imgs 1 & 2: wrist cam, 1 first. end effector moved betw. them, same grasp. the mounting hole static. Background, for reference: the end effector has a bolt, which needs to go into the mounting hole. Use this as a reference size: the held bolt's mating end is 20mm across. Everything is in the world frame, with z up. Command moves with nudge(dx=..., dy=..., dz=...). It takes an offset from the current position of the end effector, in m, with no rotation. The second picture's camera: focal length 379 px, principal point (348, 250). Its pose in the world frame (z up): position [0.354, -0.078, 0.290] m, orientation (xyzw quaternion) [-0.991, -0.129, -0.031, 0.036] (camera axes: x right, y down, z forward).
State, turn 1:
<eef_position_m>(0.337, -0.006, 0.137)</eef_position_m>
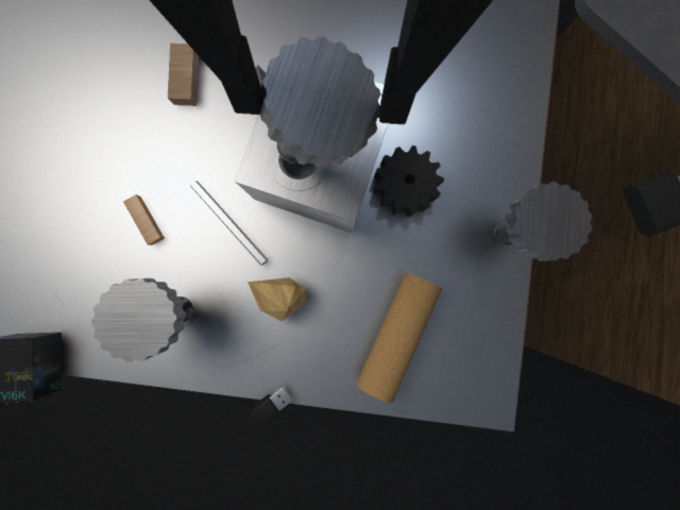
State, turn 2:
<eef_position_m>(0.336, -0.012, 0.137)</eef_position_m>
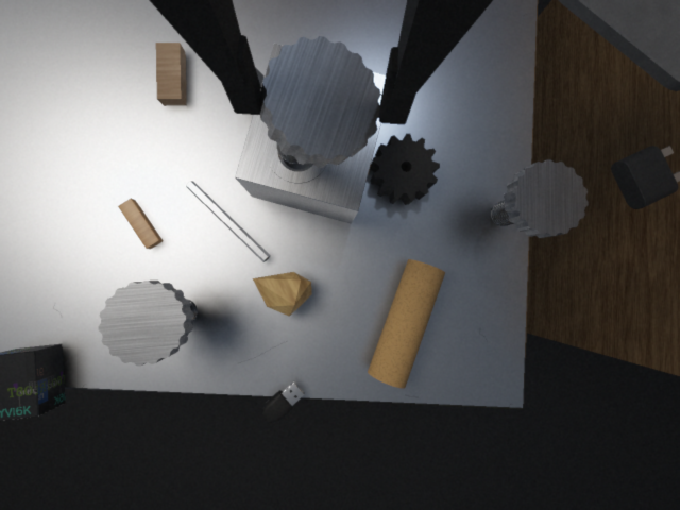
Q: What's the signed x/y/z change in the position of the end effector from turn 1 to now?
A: (-0.001, -0.006, 0.000)

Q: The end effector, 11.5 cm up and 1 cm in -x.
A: nudge(dx=-0.010, dy=0.000, dz=0.115)
